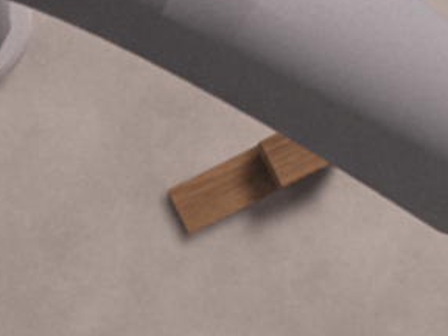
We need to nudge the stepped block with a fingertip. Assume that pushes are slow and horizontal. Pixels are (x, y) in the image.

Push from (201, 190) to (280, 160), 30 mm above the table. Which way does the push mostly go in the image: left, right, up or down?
right

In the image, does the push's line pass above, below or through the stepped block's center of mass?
Through it

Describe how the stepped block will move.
It slides along with almost no turn.
